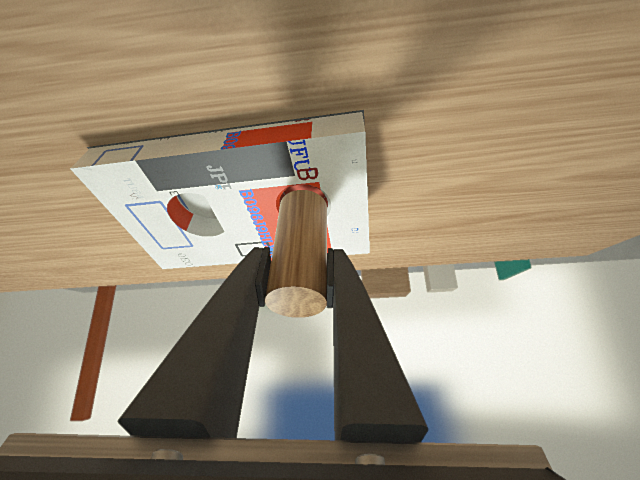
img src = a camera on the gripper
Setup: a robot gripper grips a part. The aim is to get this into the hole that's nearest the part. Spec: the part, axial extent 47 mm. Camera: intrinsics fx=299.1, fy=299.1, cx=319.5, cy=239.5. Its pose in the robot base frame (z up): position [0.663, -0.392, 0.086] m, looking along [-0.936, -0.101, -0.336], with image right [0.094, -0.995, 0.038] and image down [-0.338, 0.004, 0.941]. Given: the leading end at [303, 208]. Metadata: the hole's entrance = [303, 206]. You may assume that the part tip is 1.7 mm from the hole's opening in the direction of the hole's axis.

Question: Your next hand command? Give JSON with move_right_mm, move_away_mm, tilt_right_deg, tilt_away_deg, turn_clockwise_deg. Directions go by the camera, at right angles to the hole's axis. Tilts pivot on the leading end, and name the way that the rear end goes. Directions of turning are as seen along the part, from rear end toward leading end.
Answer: {"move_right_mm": -0.1, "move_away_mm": 0.3, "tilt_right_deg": 0, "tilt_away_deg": 0, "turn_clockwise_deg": 0}
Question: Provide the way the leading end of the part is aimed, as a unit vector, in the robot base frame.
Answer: [-0.36, -0.09, -0.93]
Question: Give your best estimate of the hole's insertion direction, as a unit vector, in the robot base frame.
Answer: [-0.36, -0.09, -0.93]
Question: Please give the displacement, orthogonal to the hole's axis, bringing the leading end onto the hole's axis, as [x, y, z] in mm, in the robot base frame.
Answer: [-0.3, 0.1, 0.1]
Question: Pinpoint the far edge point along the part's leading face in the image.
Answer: [302, 224]
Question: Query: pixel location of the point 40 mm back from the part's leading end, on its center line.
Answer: [297, 284]
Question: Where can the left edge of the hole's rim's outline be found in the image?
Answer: [279, 204]
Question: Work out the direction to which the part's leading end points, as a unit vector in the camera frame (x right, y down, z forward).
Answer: [0.02, -0.75, 0.66]
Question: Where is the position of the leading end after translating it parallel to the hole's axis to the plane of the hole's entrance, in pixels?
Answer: [303, 205]
